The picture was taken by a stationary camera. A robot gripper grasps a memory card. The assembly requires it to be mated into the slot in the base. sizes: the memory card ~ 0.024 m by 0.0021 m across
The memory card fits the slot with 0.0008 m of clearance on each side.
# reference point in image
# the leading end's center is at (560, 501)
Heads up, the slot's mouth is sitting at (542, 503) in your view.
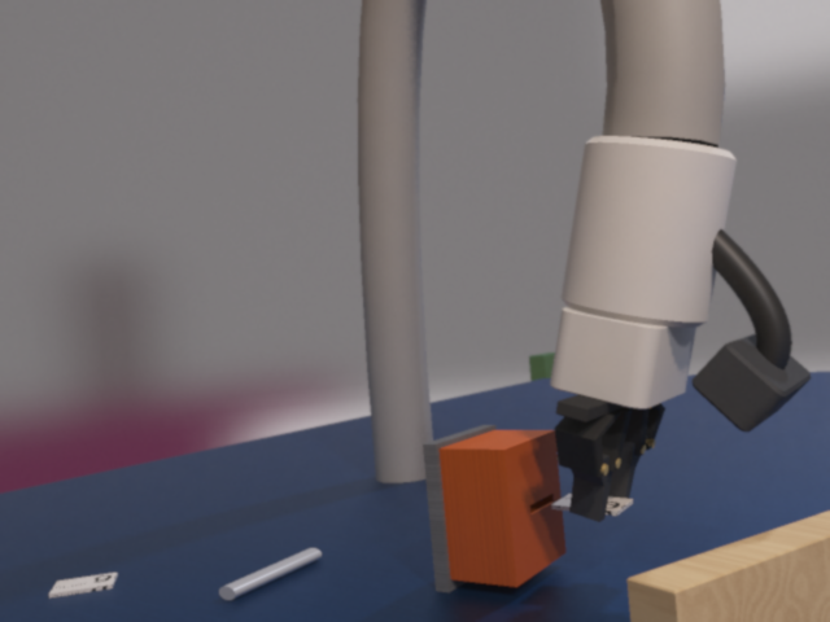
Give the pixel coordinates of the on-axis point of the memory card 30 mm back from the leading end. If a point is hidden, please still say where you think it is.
(621, 506)
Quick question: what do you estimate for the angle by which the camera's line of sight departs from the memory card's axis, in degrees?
68.4 degrees
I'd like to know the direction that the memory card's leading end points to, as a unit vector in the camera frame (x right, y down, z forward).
[-0.85, 0.03, 0.52]
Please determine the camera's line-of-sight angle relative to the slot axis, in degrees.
64.4 degrees
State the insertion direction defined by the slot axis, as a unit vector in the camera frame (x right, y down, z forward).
[-0.83, 0.08, 0.55]
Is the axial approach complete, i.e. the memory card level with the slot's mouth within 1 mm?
no
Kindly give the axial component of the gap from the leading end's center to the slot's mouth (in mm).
7.1 mm
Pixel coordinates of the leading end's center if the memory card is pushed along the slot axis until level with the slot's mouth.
(547, 500)
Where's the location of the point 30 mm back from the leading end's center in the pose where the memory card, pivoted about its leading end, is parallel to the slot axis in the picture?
(620, 503)
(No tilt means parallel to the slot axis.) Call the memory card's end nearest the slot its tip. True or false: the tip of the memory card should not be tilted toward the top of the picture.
True
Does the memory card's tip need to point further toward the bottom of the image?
Yes
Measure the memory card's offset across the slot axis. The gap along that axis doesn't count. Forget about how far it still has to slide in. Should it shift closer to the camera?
Yes
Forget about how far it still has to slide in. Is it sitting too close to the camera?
No
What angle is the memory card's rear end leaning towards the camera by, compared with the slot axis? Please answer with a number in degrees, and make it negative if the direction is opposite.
-2.9
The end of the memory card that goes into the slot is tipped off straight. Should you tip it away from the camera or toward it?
away
